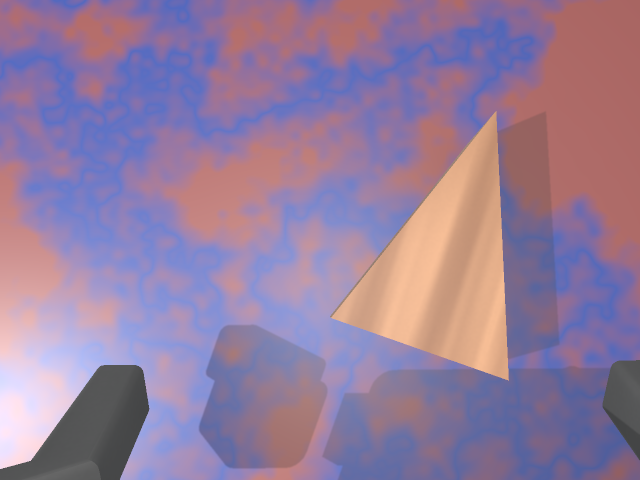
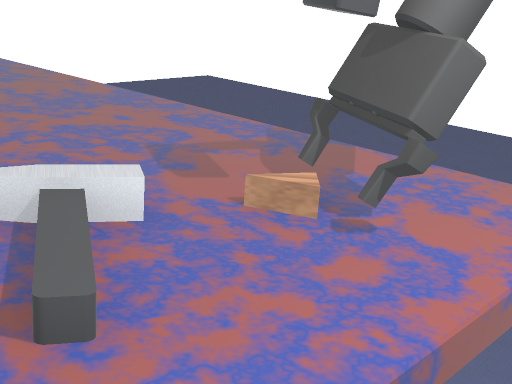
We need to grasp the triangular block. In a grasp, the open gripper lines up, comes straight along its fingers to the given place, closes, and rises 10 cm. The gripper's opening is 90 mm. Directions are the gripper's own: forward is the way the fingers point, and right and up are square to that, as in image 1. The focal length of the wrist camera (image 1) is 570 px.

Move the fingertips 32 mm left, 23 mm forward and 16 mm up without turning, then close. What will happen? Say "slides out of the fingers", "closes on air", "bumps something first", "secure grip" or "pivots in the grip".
bumps something first

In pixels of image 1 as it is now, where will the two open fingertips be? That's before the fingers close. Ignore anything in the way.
[22, 269] and [428, 265]

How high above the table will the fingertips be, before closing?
14 mm

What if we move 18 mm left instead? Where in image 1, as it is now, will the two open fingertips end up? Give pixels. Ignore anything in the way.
[56, 391] and [515, 387]

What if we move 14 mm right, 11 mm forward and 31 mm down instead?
[234, 469] and [619, 466]

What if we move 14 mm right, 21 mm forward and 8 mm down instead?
[233, 358] and [616, 354]
